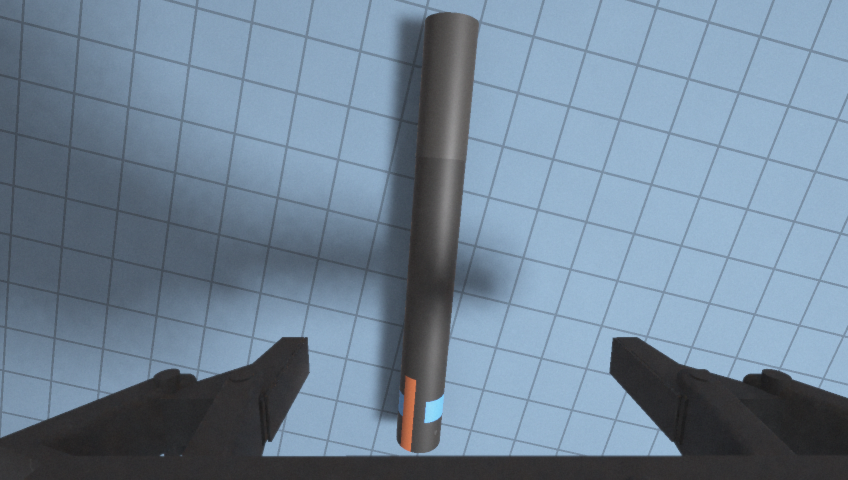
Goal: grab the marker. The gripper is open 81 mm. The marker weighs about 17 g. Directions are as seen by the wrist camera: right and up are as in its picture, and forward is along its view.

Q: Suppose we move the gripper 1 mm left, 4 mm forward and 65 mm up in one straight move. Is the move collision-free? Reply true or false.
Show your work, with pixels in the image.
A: Path of the gripper's tip: [459, 355] to [456, 117]
Height above the table: 38 mm to 22 mm
Nothing is in the way.
Answer: true

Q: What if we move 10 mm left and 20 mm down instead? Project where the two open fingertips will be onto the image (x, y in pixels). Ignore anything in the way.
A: [271, 431] and [573, 431]

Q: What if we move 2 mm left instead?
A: [302, 355] and [603, 355]

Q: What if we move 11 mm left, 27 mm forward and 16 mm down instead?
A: [300, 378] and [540, 378]
